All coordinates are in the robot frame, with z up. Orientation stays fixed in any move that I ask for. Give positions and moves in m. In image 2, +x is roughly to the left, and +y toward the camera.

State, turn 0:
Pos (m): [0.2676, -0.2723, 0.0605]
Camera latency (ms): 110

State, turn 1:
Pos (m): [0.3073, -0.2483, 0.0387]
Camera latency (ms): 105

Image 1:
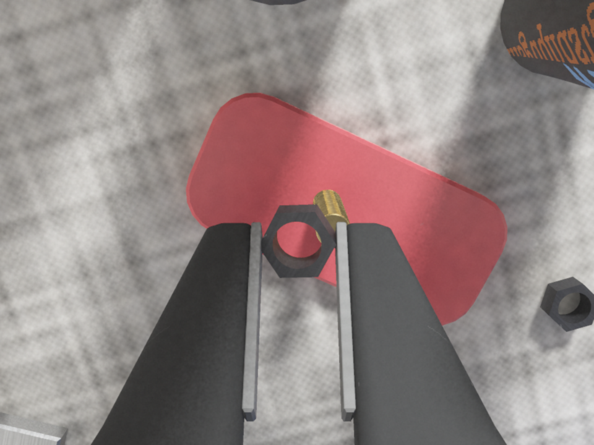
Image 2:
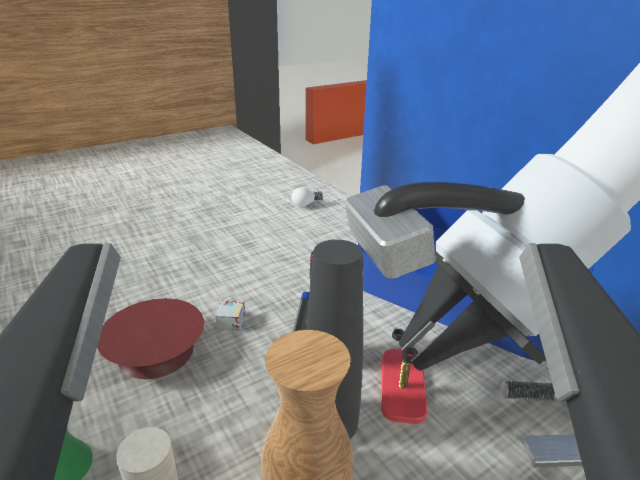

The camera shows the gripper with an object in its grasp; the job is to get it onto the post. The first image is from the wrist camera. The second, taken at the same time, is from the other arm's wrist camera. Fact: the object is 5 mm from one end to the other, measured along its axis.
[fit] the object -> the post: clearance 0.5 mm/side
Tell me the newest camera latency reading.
105 ms
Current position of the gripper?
[0.3073, -0.2483, 0.0387]
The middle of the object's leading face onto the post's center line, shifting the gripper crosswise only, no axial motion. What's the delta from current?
[0.0010, -0.0057, 0.0000]
